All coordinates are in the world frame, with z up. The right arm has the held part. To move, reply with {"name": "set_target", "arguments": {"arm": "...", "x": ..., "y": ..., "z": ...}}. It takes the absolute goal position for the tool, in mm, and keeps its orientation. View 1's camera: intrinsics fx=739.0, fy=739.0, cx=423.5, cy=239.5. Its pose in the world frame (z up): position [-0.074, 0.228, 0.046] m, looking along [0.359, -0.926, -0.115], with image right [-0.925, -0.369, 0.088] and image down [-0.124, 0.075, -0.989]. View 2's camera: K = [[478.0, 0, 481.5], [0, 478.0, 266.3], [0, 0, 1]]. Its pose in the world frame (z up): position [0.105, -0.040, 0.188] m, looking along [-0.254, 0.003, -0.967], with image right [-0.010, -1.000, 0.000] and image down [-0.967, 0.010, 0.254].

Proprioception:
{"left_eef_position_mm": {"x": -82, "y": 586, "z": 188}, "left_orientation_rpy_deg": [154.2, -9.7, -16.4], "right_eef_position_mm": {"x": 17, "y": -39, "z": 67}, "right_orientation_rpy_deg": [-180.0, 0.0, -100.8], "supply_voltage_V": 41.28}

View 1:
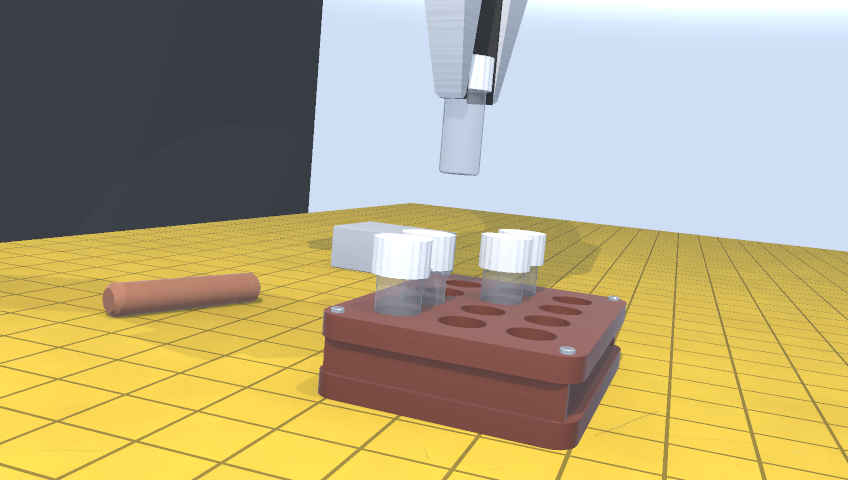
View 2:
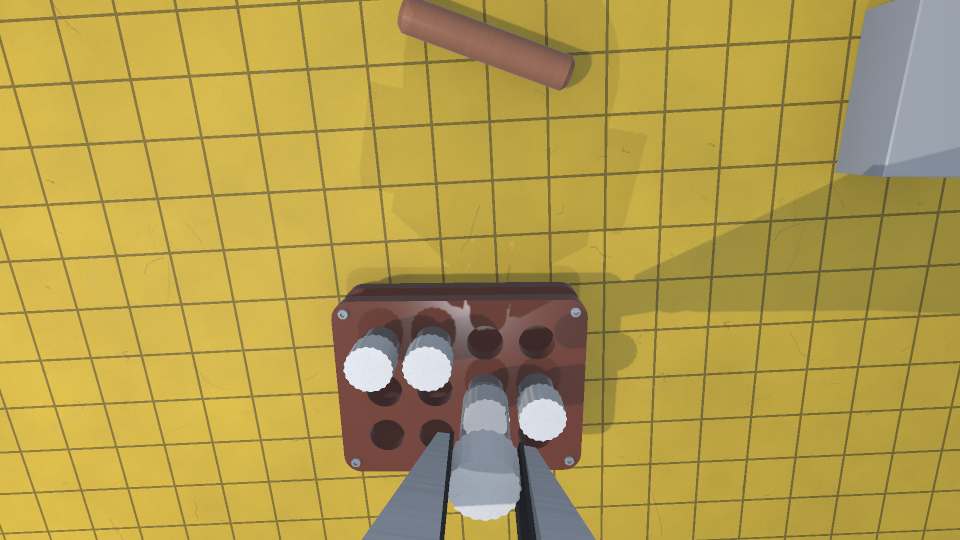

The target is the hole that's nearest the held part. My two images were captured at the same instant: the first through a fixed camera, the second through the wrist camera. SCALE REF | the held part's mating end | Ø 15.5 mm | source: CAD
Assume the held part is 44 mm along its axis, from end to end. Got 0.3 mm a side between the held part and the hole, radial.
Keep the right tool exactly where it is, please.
{"name": "set_target", "arguments": {"arm": "right", "x": 17, "y": -39, "z": 67}}
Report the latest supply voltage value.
41.28 V
